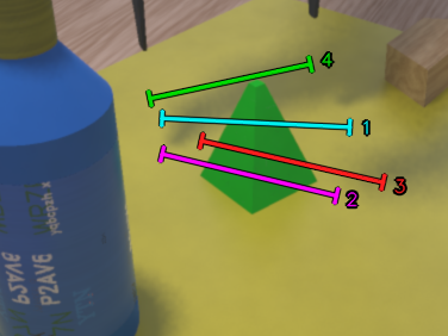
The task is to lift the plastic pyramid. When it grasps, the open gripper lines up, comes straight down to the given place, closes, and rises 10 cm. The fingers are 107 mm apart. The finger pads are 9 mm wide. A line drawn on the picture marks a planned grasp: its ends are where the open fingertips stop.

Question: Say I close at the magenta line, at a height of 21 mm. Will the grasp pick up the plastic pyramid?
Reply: No.
